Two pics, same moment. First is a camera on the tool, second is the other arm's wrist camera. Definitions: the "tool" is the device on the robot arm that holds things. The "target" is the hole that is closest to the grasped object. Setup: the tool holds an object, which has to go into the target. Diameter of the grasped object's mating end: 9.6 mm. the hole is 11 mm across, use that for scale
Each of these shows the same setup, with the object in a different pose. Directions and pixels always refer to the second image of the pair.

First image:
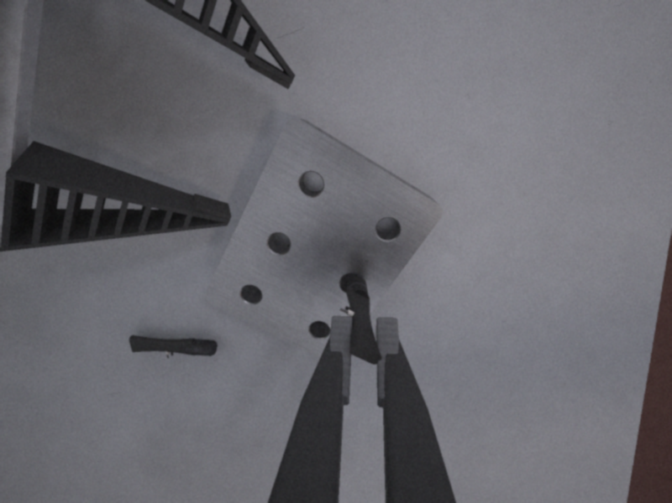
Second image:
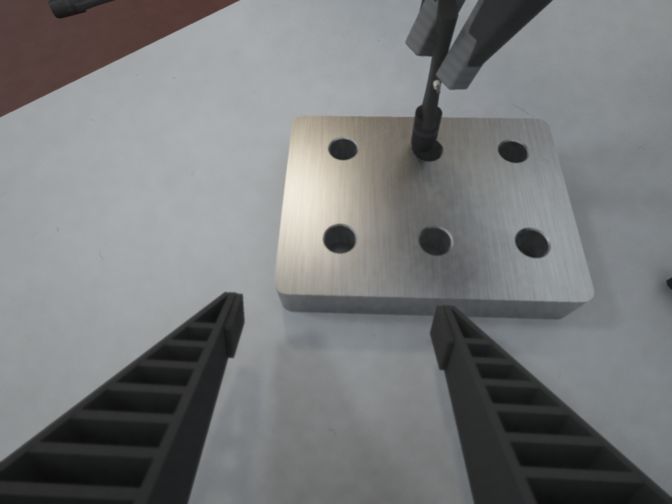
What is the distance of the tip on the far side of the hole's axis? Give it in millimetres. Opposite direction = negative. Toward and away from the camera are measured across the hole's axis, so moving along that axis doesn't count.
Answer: 1
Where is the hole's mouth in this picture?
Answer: [427, 149]
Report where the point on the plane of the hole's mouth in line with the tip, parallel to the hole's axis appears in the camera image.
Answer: [422, 145]

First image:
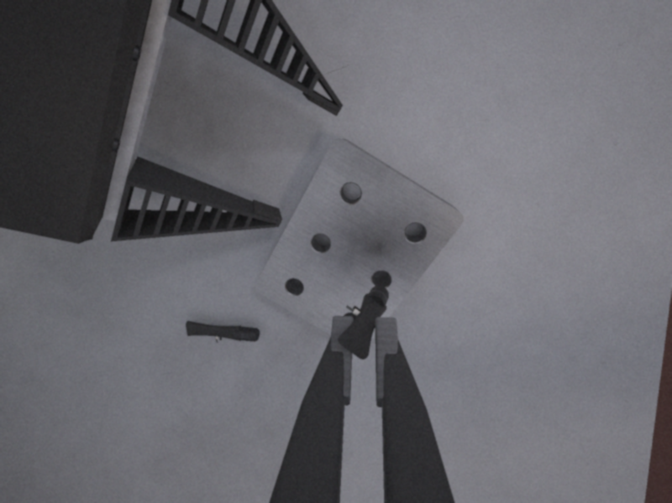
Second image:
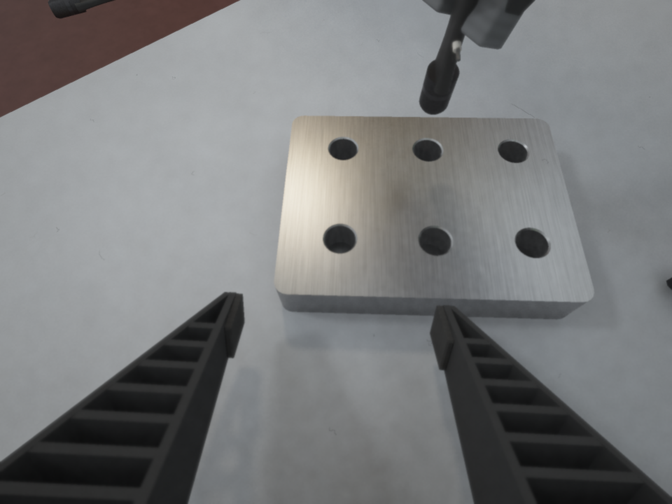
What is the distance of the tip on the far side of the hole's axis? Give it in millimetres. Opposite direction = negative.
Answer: -3
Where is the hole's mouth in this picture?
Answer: [427, 149]
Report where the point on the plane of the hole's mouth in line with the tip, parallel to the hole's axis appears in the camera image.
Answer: [420, 154]

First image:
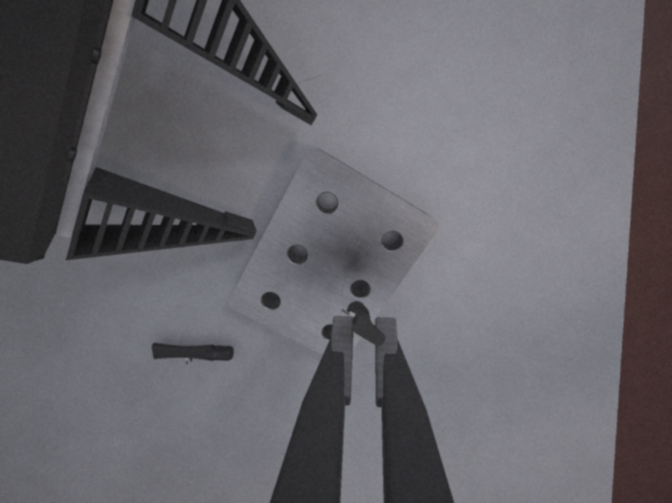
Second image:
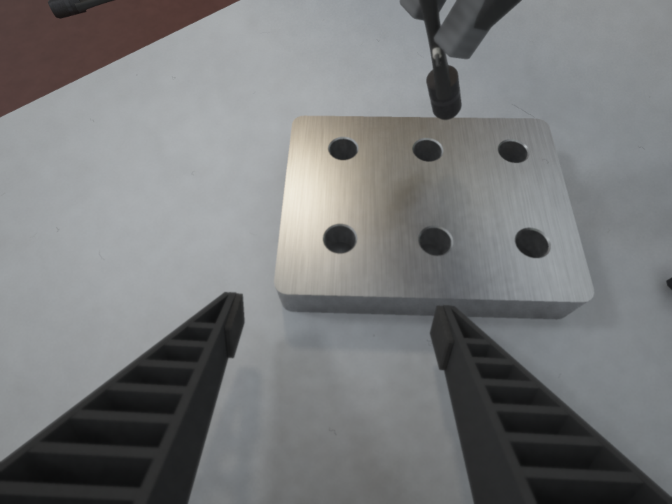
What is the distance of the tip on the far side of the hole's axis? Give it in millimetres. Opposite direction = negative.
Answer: -1
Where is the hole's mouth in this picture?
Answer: [427, 149]
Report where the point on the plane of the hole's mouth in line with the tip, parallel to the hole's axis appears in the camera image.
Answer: [434, 153]

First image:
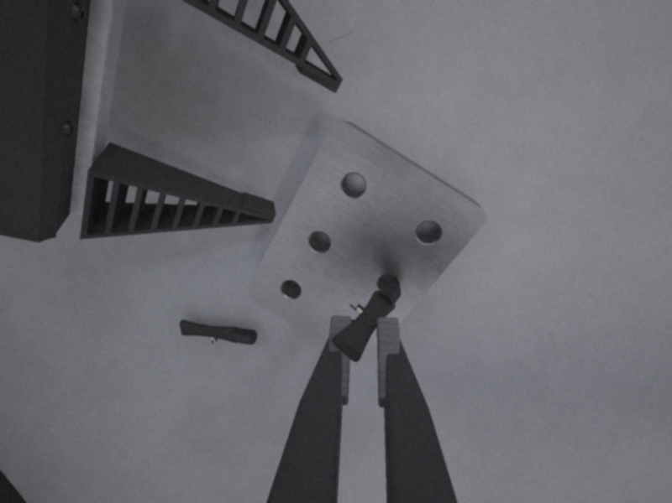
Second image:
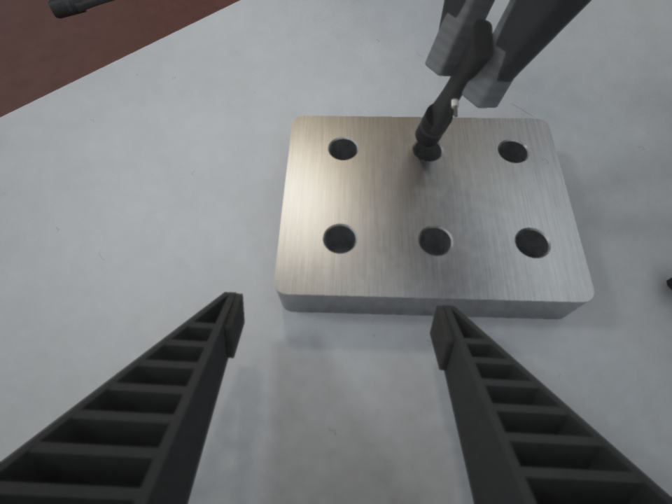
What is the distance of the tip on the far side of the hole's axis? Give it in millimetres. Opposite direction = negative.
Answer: 2
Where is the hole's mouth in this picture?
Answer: [427, 149]
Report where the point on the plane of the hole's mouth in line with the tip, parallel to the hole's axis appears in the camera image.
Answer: [424, 145]
